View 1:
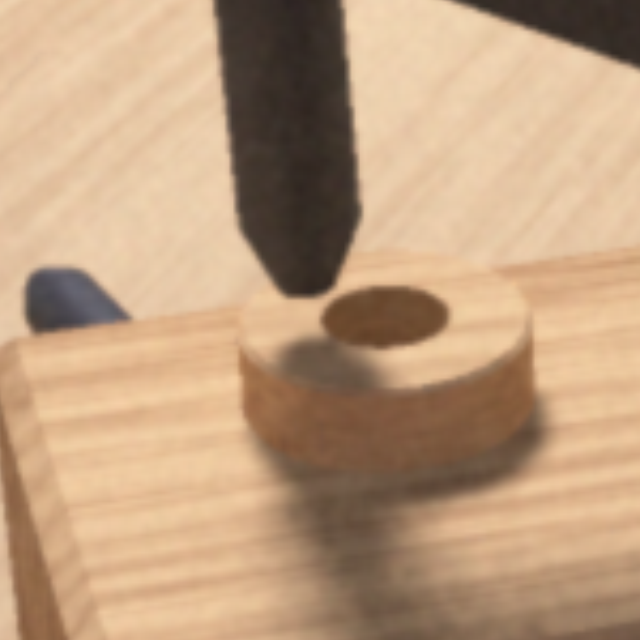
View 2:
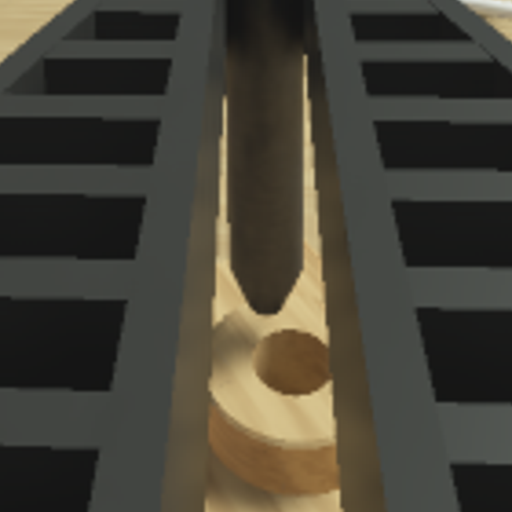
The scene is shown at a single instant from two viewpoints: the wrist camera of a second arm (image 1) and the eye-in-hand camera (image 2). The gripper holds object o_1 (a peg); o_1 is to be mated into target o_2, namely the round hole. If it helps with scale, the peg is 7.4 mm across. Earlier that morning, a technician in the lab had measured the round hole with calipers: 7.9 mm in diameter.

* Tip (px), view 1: (306, 285)
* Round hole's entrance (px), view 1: (385, 316)
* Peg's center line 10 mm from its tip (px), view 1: (291, 134)
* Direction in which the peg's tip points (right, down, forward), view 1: [0.02, 0.87, 0.49]
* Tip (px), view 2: (265, 302)
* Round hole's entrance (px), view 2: (292, 361)
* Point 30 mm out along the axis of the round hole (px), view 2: (291, 80)
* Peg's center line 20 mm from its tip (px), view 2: (264, 119)
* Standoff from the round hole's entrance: 3 mm
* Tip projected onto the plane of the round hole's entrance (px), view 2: (266, 327)
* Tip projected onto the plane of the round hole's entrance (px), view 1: (308, 328)
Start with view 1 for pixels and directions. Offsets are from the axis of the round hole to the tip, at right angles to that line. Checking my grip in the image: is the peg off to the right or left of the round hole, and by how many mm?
Left, 5 mm
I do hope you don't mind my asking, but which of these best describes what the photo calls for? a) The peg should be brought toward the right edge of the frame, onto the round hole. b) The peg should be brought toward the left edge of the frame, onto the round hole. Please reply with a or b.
a
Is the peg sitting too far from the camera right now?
No
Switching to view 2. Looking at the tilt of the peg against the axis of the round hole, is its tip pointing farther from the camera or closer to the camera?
Closer
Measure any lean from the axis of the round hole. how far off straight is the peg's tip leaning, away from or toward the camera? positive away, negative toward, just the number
-2°
